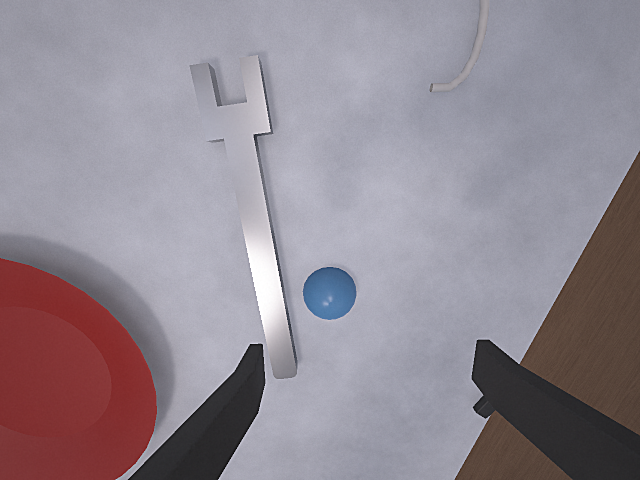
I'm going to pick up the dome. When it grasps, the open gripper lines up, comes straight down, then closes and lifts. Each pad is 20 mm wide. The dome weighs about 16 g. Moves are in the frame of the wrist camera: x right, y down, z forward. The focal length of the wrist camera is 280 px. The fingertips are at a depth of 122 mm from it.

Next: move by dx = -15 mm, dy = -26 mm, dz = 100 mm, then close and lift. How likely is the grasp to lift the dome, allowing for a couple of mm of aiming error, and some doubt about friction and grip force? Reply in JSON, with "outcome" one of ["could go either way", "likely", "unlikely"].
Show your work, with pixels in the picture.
Open fingertips: (271, 275) and (386, 274)
Their height above the table: 16 mm
Way in: clear.
The fingers overlap it by 4 mm from their tips.
They meet a corner or a slope.
That's too steep for friction to hold.
Answer: {"outcome": "unlikely"}

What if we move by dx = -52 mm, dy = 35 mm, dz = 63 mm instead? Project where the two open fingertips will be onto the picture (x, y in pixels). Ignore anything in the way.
(205, 375) and (343, 372)

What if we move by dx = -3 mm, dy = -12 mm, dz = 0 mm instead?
(258, 336) and (467, 332)
